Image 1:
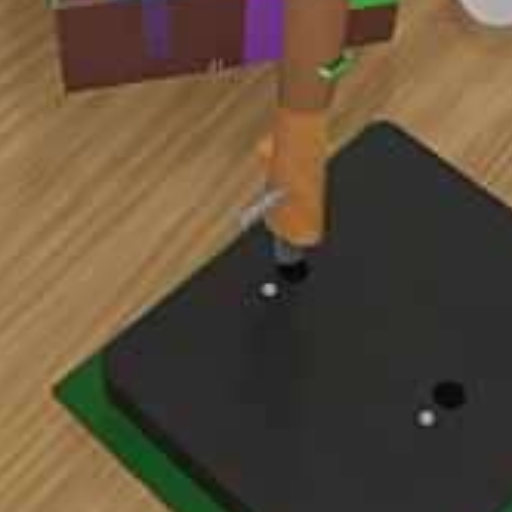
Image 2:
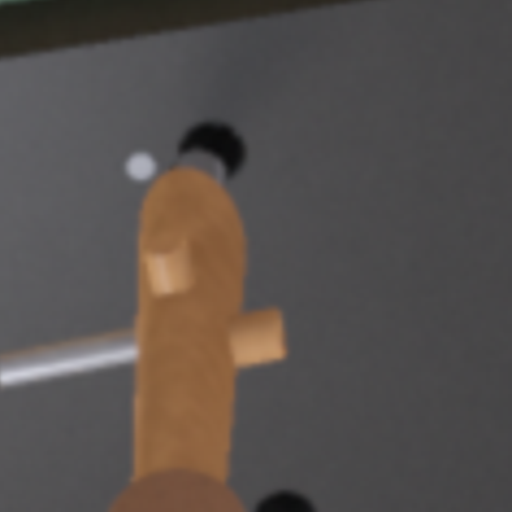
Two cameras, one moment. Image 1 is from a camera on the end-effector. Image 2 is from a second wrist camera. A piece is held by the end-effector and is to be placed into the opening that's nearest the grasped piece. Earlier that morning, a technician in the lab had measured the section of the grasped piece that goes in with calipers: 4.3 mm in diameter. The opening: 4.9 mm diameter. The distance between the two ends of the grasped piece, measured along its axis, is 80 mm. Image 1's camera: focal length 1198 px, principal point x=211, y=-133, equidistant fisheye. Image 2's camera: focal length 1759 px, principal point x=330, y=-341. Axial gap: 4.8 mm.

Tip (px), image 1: x=287, y=253
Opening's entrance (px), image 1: x=293, y=268
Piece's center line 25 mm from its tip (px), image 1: x=298, y=157
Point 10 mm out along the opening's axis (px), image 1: x=297, y=237
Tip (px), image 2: x=196, y=177
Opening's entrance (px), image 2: x=212, y=152
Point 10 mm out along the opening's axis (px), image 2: x=205, y=224
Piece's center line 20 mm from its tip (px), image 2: x=188, y=331
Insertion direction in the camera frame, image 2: [-0.02, -0.23, 0.97]
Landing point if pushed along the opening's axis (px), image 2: x=200, y=144
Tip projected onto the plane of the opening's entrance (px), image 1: x=286, y=268
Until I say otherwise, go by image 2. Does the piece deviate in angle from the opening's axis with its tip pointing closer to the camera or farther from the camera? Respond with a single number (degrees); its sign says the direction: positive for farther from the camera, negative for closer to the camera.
2
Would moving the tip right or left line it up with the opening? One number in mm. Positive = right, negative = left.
1.0
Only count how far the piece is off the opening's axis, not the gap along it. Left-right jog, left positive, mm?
-1.0 mm
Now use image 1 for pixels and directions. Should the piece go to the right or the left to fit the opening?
It should go to the right.
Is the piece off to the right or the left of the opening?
It's off to the left.
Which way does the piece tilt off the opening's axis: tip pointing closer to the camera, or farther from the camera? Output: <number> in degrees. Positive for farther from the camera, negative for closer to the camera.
-3
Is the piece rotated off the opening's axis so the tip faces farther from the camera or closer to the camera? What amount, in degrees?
3° closer
